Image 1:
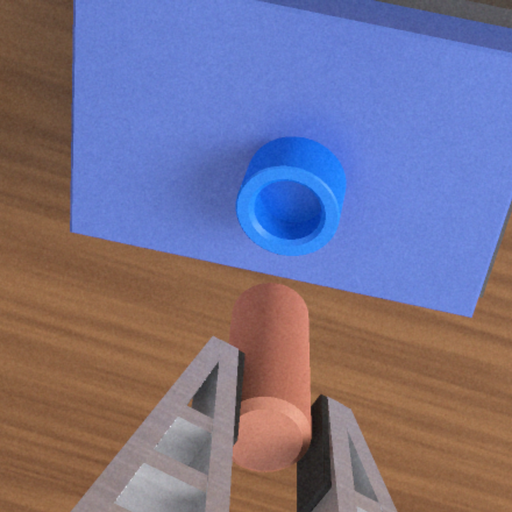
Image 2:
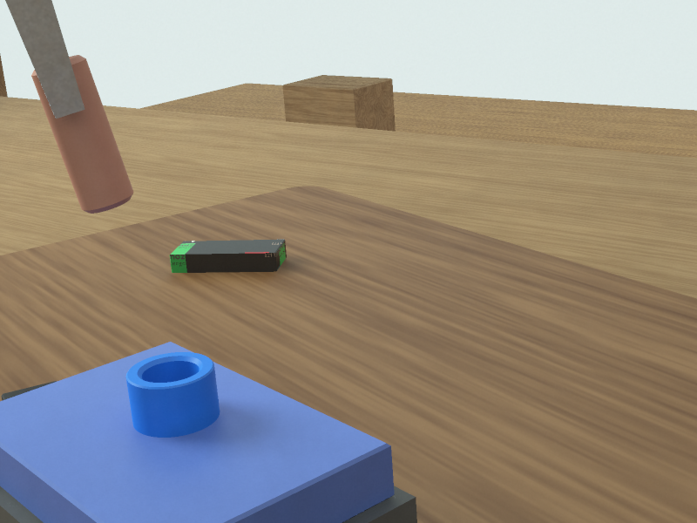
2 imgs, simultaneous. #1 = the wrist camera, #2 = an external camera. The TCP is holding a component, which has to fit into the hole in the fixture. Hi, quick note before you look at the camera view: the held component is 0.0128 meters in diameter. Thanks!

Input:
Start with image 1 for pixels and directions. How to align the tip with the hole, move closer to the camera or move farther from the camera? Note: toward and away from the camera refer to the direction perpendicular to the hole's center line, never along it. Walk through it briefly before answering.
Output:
Image 1: tip at (270, 313), hole at (286, 213)
Image 2: tip at (109, 205), hole at (170, 368)
Let g be the gap along the axis, d the offset away from image 1's camera, and s the offset to the right in image 1
s ≈ 2.2 mm
In image 1 it looks 16.8 mm out along the axis: 0.54 g + 0.84 d - 0.01 s = 16.8
In image 2 it looks 40.3 mm out along the axis: 0.92 g + 0.16 d + 0.36 s = 40.3
Solving: g = 44.4 mm, d = -8.5 mm
Final answer: farther

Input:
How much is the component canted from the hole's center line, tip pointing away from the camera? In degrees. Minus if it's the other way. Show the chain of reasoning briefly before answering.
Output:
If it were straight, the component would be seen about 39° from end-on
It's seen about 30° from end-on
Its rear end leans 39 - 30 = 9° closer to the camera, so its tip points farther from the camera
Final answer: +9
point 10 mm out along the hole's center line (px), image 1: (279, 239)
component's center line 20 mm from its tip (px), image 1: (267, 379)
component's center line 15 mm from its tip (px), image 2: (87, 145)
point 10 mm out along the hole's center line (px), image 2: (165, 332)
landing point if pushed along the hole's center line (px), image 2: (134, 376)
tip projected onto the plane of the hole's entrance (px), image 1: (306, 181)
